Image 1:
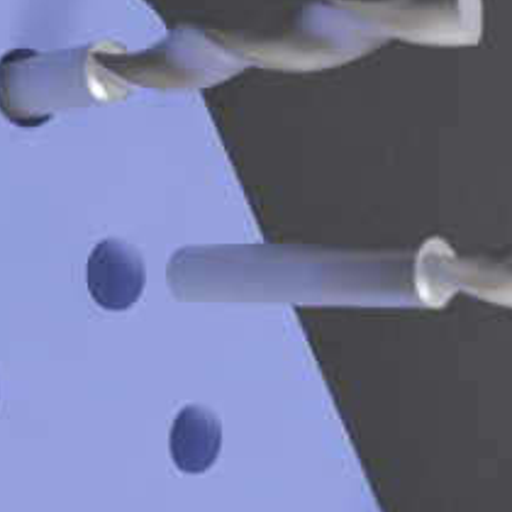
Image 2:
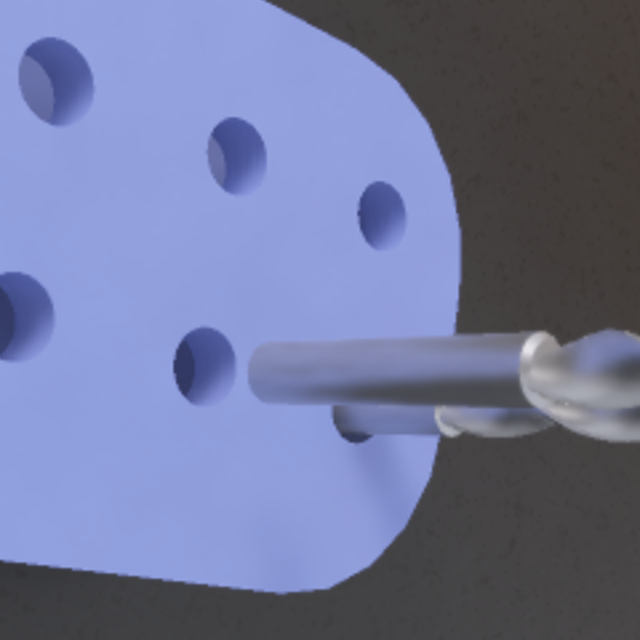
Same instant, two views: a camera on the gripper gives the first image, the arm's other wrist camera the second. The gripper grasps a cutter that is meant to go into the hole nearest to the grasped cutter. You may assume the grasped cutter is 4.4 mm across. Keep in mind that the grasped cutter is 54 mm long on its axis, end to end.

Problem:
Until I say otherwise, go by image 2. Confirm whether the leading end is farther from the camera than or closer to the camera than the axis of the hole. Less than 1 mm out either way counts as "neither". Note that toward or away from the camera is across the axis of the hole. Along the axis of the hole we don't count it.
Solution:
neither
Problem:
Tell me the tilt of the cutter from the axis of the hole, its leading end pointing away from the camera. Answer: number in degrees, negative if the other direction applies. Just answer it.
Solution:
0
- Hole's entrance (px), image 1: (116, 273)
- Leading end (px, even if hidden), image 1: (184, 274)
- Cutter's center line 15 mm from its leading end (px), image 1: (329, 273)
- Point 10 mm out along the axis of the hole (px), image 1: (198, 273)
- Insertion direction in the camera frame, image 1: [-0.70, 0.01, 0.72]
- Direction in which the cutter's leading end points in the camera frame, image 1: [-0.70, 0.02, 0.72]
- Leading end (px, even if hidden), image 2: (266, 373)
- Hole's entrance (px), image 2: (205, 367)
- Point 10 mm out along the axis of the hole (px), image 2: (296, 365)
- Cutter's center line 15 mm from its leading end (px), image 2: (425, 371)
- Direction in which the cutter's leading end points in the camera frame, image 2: [-0.70, 0.02, 0.72]
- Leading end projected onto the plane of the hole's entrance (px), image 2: (200, 374)
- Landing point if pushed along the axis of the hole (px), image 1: (123, 274)
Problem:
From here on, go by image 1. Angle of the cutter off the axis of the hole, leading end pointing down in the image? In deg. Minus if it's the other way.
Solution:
0
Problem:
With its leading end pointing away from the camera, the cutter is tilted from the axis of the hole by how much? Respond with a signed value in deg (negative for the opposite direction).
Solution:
0
